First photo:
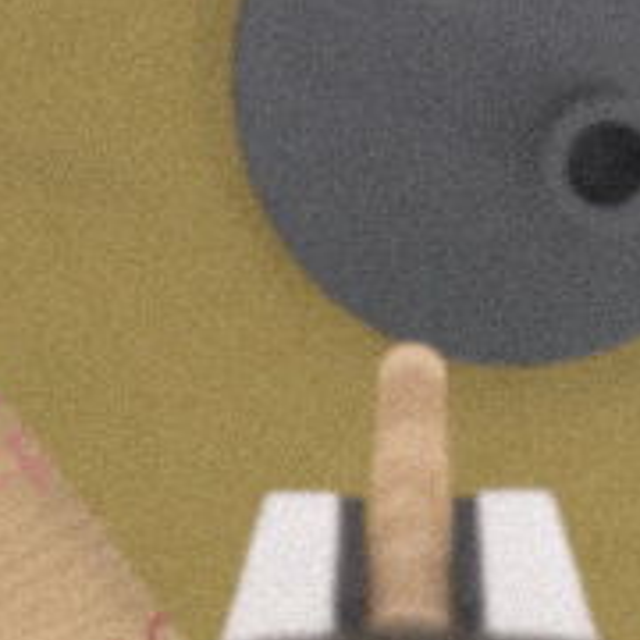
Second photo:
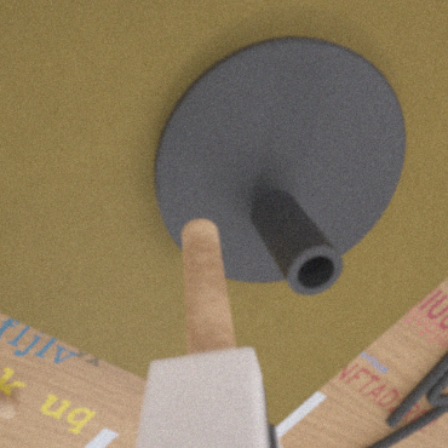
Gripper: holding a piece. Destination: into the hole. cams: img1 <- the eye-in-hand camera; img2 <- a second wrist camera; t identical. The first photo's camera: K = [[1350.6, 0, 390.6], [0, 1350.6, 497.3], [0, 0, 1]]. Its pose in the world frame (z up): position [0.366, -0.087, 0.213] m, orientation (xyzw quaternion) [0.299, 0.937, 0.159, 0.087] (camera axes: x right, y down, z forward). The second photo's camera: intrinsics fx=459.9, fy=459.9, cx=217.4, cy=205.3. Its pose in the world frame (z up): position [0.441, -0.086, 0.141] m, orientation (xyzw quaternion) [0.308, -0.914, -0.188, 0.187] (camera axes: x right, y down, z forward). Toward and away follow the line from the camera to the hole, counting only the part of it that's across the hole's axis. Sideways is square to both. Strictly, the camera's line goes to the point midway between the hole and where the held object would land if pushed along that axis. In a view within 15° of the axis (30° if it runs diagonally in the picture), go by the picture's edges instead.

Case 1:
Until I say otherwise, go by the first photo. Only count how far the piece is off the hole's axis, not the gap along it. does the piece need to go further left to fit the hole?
no

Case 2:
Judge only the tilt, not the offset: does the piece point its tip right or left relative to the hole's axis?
left

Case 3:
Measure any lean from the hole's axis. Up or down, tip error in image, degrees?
Up 9°

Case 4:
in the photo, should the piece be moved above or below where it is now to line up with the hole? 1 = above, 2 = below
1

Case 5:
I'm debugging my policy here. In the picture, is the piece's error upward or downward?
Downward
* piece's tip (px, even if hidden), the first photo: [412, 371]
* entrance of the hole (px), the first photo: [608, 164]
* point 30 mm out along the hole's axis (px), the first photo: [635, 204]
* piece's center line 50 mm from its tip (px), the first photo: [409, 610]
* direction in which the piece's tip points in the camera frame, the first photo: [0.02, -0.49, 0.87]
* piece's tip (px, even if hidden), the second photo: [199, 232]
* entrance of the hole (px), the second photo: [316, 272]
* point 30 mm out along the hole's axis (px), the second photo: [383, 368]
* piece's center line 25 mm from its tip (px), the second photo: [209, 321]
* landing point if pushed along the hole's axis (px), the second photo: [199, 230]
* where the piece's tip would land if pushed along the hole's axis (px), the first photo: [412, 370]

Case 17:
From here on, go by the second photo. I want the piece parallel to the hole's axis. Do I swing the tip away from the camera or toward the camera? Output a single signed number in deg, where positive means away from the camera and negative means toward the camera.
1

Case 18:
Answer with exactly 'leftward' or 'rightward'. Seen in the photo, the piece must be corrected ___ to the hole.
rightward

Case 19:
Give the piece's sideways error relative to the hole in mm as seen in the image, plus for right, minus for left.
-18.2 mm
